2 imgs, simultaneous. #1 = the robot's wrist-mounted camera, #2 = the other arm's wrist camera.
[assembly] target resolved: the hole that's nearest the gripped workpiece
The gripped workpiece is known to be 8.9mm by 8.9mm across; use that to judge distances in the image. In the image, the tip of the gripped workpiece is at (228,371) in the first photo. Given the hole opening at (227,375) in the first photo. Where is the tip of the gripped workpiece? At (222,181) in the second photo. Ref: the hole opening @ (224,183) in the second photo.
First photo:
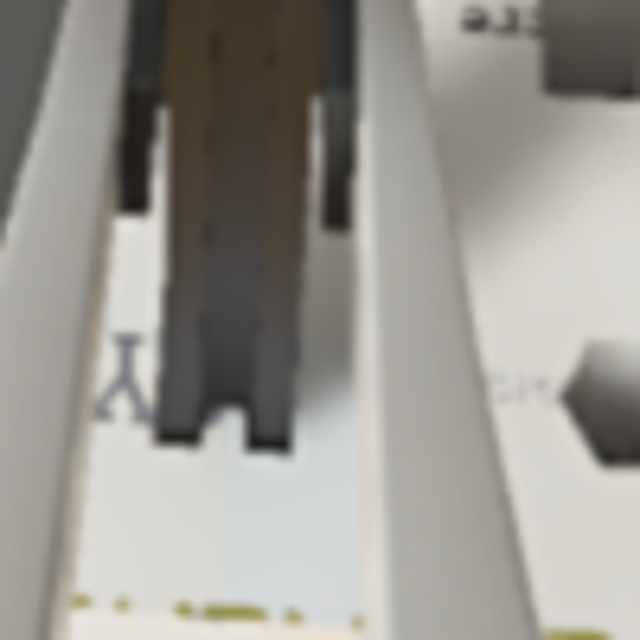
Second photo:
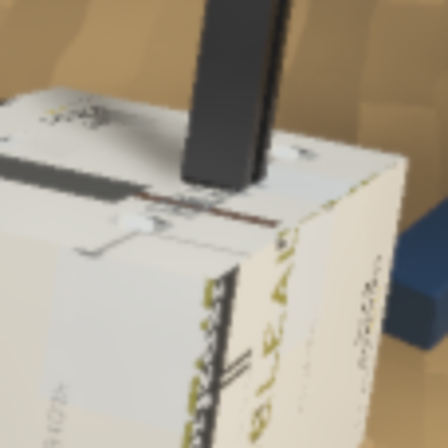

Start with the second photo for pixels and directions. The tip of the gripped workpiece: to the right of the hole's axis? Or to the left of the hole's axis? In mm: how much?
left, 0.2 mm

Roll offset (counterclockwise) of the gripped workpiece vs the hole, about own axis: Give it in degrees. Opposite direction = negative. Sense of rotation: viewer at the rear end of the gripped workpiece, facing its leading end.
0

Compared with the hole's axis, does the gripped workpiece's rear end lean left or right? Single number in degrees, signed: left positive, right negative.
0

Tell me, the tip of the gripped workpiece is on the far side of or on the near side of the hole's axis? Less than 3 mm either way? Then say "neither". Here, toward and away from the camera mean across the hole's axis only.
neither

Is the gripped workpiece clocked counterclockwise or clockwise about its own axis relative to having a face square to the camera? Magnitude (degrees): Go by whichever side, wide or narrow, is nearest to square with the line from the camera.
Can't tell exactly from this view: somewhere between 28 degrees clockwise and 1 degree clockwise. I'd look again from closer, or from another side.
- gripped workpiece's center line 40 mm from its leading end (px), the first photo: (243,46)
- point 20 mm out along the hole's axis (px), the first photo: (234,225)
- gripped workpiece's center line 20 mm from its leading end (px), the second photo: (244,33)
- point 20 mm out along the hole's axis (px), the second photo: (246,35)
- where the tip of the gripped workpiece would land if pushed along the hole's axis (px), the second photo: (222,182)
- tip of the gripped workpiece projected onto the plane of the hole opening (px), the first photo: (228,372)
